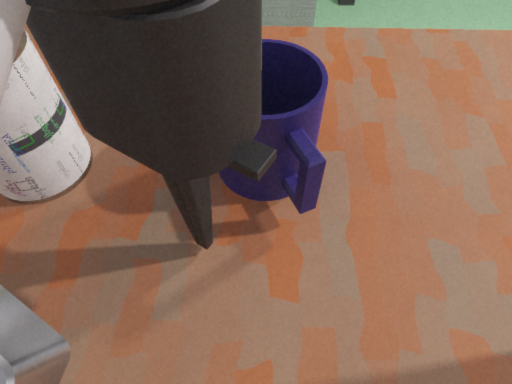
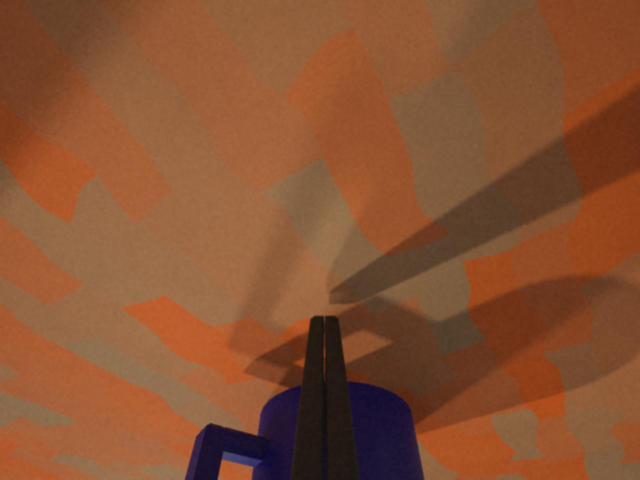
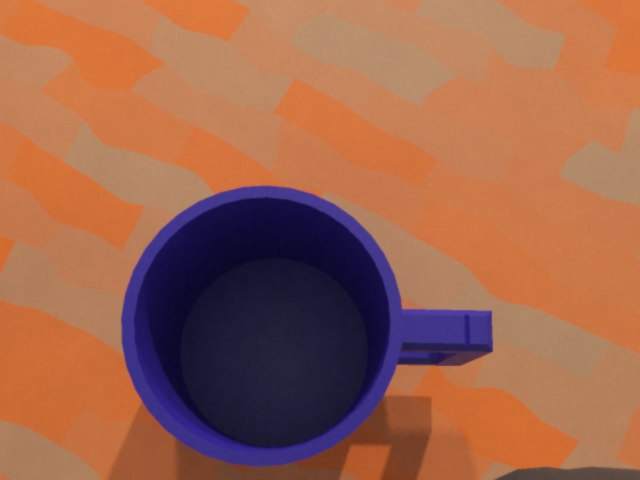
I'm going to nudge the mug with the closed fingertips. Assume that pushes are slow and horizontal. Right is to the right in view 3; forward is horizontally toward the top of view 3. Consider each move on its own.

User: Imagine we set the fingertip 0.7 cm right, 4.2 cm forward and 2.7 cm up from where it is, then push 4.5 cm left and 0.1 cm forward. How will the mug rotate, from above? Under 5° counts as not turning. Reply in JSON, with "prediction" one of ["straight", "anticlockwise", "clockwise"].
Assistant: {"prediction": "clockwise"}

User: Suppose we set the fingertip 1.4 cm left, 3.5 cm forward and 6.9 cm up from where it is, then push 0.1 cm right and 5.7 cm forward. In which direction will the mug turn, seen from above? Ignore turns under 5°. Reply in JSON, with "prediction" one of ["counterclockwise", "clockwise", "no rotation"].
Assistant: {"prediction": "counterclockwise"}

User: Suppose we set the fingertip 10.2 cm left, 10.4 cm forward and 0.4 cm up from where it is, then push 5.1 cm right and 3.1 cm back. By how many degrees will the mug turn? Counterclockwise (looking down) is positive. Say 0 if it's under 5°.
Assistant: 0
